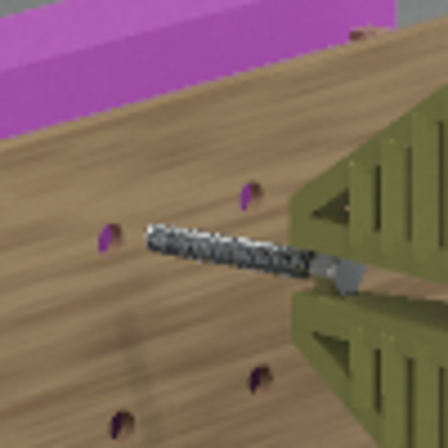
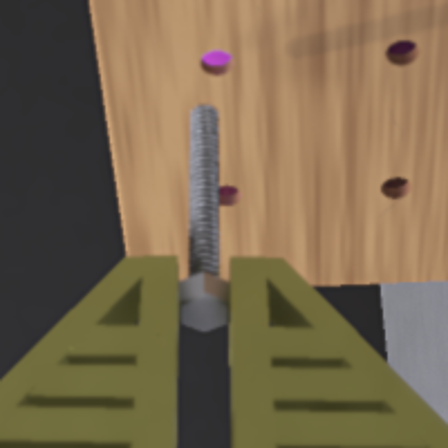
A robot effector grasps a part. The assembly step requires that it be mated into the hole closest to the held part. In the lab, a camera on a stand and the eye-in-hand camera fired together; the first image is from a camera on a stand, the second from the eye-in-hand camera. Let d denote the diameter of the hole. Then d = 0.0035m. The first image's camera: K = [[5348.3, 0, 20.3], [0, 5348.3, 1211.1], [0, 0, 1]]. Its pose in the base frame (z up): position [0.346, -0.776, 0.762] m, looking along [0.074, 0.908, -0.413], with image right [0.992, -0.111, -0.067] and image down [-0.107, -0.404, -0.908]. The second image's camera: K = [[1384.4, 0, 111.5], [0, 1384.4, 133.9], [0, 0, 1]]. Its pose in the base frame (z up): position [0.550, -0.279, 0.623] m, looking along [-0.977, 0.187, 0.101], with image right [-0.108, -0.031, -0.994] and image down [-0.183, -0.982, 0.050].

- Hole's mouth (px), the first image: (110, 240)
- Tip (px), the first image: (153, 238)
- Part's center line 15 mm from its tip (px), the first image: (260, 256)
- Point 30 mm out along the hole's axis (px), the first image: (322, 282)
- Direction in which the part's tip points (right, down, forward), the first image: [-0.69, -0.25, 0.68]
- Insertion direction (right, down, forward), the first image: [-0.68, -0.26, 0.69]
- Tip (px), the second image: (204, 113)
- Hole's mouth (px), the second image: (216, 63)
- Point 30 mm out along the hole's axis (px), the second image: (222, 276)
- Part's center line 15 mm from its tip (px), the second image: (204, 218)
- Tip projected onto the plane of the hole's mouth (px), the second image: (204, 68)
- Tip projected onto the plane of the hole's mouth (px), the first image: (104, 228)

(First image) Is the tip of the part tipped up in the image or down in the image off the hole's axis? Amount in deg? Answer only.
1 degree down

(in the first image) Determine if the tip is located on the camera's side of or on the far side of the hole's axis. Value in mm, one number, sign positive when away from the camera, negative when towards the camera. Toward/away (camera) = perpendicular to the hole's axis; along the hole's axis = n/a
-1.1

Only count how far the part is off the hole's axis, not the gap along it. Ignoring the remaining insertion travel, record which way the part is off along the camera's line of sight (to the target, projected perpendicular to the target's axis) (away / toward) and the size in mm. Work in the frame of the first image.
Toward, 1.1 mm

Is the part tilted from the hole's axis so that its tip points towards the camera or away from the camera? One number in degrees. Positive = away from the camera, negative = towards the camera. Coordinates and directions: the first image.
0

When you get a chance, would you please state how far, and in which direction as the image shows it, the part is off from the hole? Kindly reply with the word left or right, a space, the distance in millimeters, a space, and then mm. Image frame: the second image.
left 1.4 mm

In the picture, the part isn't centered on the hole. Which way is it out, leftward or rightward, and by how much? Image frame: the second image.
Leftward, 1.4 mm
